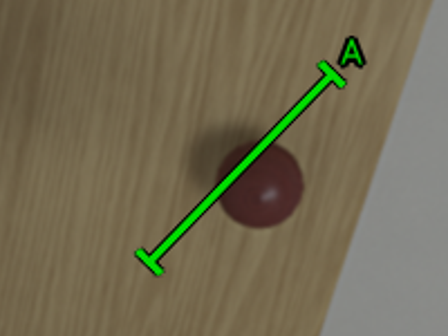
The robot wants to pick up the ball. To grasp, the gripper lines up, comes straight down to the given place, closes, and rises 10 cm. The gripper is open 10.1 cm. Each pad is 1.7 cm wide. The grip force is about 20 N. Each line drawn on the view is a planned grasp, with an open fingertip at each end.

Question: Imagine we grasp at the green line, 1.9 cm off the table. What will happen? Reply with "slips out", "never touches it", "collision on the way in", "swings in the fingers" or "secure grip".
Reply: secure grip
